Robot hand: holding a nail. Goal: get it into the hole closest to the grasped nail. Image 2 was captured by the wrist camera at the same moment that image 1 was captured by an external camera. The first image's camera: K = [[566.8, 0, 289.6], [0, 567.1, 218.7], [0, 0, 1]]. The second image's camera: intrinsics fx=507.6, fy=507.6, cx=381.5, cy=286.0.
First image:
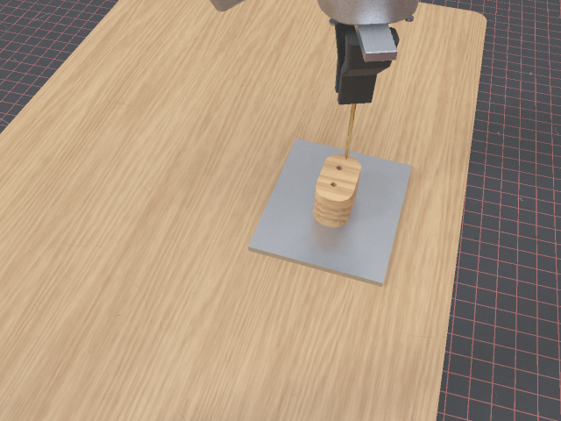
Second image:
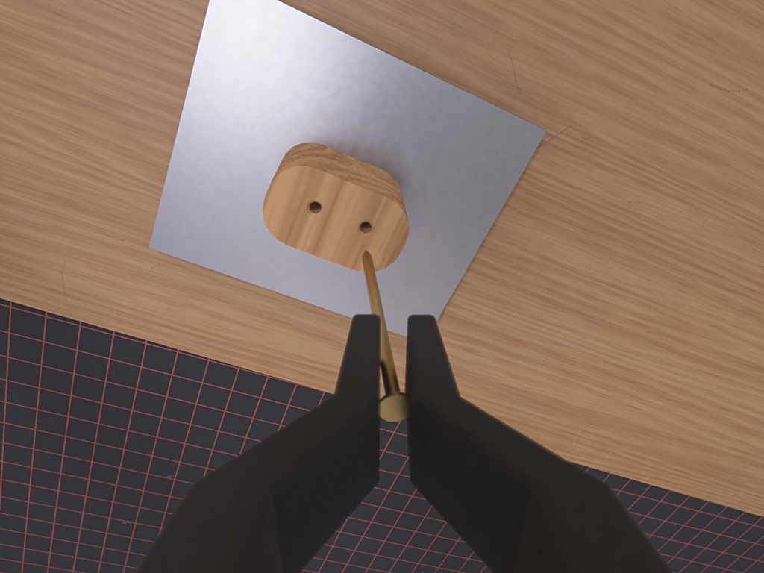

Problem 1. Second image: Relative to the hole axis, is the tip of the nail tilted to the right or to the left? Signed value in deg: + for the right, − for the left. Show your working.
Tip at [365, 250]
50 mm back along its center line: [384, 350]
If it were straight, that would be at [368, 347]
The difference has a component of 15.9 px to the right
At about 4.55 px/mm, that's 15.9 / 4.55 = 3.5 mm
Its rear end leans asin(3.5 / 50) = 4° that way, so its tip points to the left
So: -4
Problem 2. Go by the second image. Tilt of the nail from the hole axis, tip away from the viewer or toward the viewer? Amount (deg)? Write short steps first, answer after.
If it were straight, the nail would be seen about 25° from end-on
It's seen about 27° from end-on
Its rear end leans 27 - 25 = 2° away from the viewer, so its tip points toward the viewer
So: 2° toward
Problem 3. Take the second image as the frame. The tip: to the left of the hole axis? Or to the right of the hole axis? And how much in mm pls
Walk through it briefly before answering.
Tip at [365, 250], hole at [365, 228]
Gap along the axis ≈ 8.3 mm
Pushed straight in, it lands at [365, 239]
Its miss has a component of 1.0 px to the left
Scale that way ≈ 3.15 px/mm
Offset = 1.0 / 3.15 = 0.3 mm
So: 0.3 mm left
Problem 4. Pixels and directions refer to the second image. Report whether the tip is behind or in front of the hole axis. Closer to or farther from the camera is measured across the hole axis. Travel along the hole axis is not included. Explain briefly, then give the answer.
The second image: tip at [365, 250], hole at [365, 228]
The first image: tip at [346, 159], hole at [339, 167]
Let g be the gap along the axis, d the offset away from the second image's camera, and s the offset to the right in the second image
s ≈ -0.3 mm
In the second image it looks 6.7 mm out along the axis: 0.38 g + 0.92 d = 6.7
In the first image it looks 6.3 mm out along the axis: 0.7 g + 0.2 d + 0.69 s = 6.3
Solving: g = 8.2 mm, d = 3.9 mm
So: behind
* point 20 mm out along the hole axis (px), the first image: [342, 147]
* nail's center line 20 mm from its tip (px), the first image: [349, 137]
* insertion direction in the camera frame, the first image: [-0.02, 0.62, 0.78]
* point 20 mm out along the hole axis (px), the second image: [366, 255]
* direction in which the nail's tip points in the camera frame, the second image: [-0.11, -0.50, 0.86]
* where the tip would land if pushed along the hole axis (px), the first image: [344, 167]
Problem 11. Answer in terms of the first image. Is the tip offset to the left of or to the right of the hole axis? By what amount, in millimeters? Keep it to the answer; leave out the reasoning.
3.7 mm right
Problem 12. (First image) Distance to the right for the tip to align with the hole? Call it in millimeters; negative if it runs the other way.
-3.7
